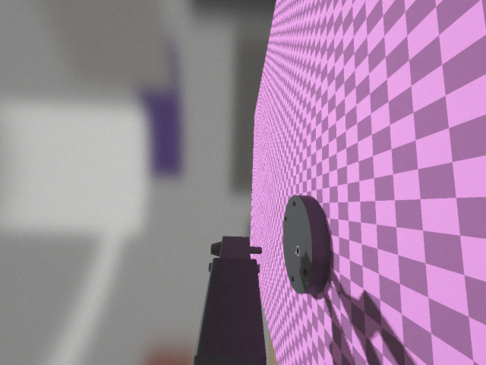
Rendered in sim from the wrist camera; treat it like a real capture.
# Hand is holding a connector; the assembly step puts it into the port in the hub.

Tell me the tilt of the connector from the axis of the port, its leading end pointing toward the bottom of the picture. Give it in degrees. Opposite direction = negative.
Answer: 0

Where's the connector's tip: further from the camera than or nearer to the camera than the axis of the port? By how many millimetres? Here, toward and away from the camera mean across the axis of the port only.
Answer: Can't tell exactly from this view: probably between 5.0 mm nearer and 6.0 mm further. I'd look again from closer, or from another side.

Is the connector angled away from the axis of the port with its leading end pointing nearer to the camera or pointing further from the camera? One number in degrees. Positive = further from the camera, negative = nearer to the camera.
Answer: 0
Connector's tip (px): (261, 250)
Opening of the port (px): (297, 250)
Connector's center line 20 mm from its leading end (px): (236, 249)
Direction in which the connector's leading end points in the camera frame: [1.00, 0.04, 0.02]
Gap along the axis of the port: 28.5 mm
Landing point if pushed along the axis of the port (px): (298, 251)
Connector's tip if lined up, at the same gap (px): (261, 249)
